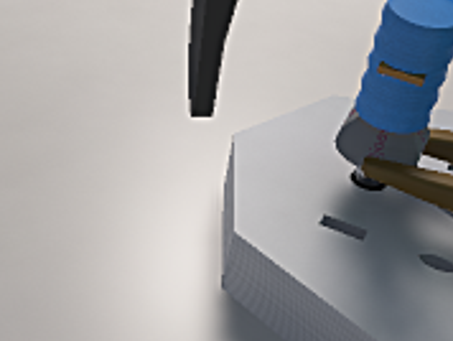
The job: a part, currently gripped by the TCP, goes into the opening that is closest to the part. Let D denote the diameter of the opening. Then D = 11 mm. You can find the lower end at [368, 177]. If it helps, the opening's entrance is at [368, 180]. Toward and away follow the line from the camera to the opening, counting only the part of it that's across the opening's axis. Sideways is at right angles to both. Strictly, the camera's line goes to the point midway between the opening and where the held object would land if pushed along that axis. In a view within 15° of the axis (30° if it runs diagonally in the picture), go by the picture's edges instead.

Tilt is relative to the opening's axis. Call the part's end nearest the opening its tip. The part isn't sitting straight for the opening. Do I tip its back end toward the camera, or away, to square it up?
Away

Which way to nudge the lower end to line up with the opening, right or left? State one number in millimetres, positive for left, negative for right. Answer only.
-0.1
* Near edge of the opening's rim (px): [365, 189]
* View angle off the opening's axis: 58°
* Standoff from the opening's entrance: 1.0 mm
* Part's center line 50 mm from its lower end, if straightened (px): [414, 34]
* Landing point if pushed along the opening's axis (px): [368, 180]
